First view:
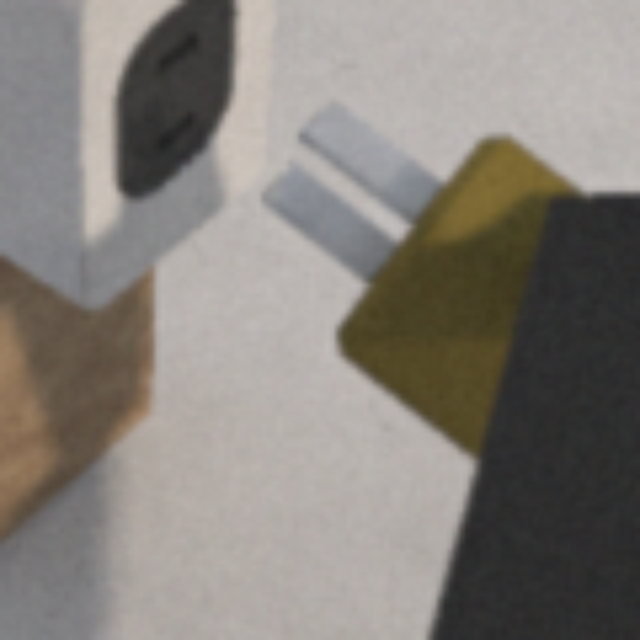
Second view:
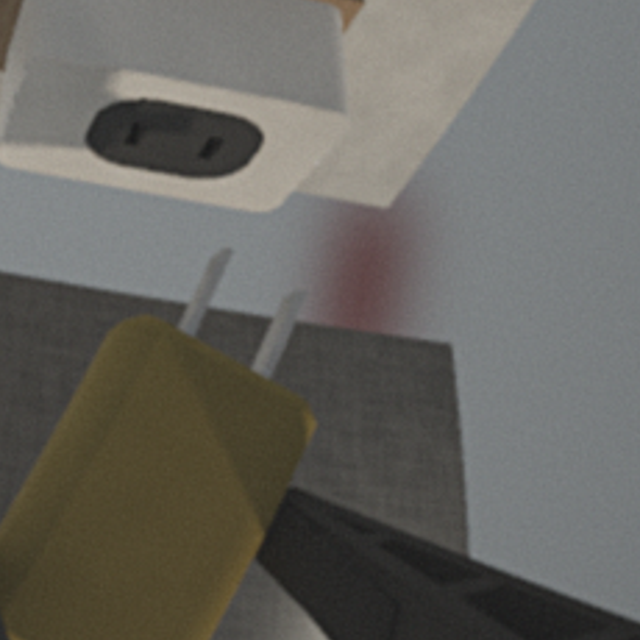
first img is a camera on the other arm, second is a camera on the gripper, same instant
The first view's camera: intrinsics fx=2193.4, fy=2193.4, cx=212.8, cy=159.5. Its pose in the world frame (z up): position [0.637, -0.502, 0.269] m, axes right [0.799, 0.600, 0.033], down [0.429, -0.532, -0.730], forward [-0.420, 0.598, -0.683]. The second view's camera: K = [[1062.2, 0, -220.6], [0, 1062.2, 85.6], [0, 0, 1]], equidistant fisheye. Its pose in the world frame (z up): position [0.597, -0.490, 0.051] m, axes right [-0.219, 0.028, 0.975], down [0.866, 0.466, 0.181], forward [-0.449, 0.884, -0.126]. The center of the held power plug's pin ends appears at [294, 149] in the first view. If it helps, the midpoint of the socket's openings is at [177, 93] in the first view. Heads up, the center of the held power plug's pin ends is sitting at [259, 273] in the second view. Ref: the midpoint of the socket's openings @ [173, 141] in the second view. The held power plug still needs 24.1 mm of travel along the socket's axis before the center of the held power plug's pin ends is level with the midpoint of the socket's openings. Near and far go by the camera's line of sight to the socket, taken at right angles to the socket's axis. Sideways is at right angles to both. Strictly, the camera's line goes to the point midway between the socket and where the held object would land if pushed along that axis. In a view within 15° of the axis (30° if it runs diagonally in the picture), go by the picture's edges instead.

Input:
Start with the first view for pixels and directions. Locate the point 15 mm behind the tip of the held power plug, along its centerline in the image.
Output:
[403, 233]
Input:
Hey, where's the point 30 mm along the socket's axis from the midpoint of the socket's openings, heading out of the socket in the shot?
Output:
[376, 208]
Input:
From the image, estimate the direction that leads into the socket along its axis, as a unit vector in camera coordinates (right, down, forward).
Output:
[-0.77, -0.46, 0.45]
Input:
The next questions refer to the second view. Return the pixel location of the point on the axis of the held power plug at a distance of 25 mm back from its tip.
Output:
[186, 427]
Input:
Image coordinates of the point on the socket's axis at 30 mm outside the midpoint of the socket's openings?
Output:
[162, 318]
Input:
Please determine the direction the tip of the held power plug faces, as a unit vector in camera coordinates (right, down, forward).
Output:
[0.54, -0.79, 0.31]
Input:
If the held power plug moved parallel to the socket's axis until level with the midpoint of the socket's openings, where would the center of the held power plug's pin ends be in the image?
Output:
[261, 127]
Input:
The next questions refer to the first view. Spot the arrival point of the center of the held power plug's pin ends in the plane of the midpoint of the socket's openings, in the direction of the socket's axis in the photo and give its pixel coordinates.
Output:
[129, 54]
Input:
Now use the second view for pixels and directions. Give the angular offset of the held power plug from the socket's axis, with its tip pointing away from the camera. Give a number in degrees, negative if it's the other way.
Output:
0
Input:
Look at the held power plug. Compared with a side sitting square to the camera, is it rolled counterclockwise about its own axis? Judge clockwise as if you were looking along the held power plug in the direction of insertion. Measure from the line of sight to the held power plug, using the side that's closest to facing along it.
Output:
No
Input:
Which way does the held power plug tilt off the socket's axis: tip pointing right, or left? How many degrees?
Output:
21 deg right
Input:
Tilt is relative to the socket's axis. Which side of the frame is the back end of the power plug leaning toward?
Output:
Left
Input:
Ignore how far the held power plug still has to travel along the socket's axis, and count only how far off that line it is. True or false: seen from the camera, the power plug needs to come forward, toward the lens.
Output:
False
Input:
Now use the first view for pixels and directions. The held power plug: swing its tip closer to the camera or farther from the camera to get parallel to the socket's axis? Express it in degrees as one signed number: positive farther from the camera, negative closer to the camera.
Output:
20
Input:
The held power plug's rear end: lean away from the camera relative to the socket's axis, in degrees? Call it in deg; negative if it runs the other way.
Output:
20
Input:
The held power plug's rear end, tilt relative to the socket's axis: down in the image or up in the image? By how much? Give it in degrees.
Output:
8 deg down
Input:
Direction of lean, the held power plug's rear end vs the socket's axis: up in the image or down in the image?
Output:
Down
